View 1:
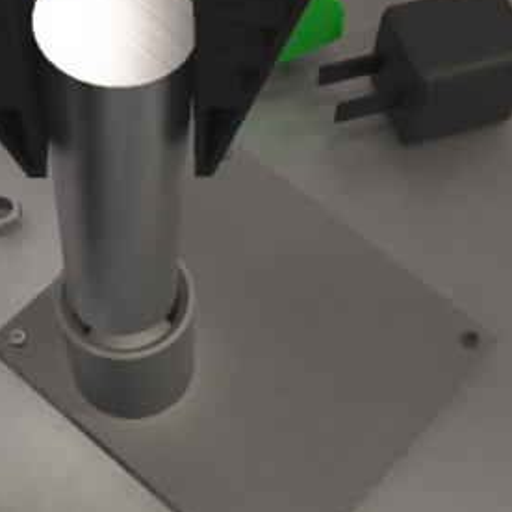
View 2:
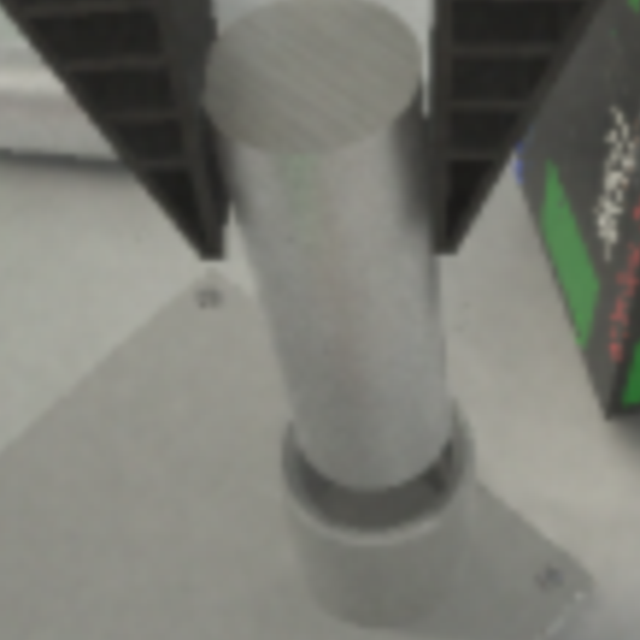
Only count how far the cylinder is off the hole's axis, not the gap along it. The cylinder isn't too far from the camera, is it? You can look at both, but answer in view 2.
Yes, it is.

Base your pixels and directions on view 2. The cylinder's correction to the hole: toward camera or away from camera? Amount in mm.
Toward camera, 1.7 mm.

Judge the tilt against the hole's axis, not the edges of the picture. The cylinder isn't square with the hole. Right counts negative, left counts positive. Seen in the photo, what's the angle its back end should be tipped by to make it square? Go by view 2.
-3°
